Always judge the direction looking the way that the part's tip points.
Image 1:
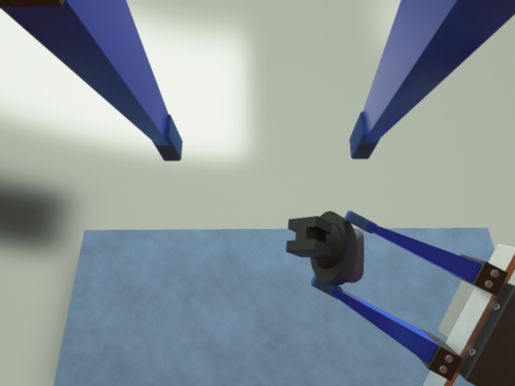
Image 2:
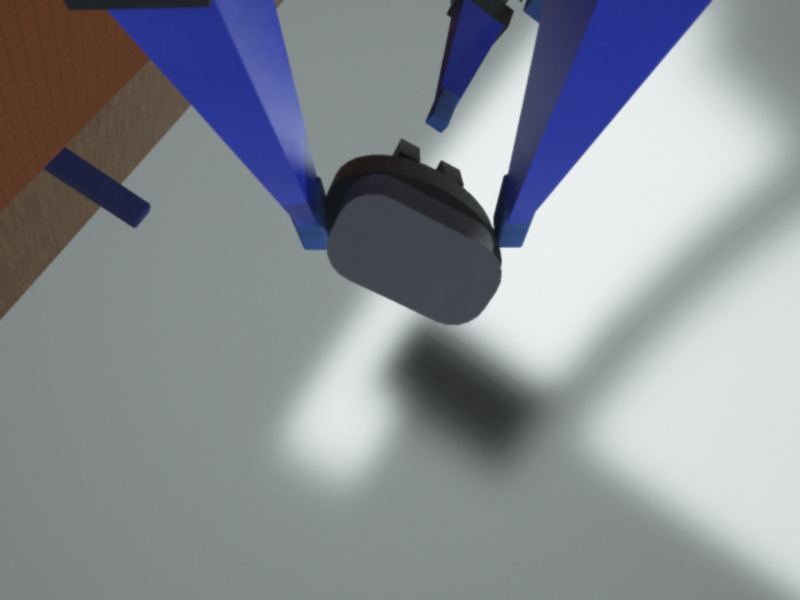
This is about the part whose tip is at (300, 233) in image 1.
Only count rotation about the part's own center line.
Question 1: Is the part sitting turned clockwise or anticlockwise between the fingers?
clockwise

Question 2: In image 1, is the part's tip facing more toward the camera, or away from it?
toward

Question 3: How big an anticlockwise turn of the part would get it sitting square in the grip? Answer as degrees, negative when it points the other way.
29
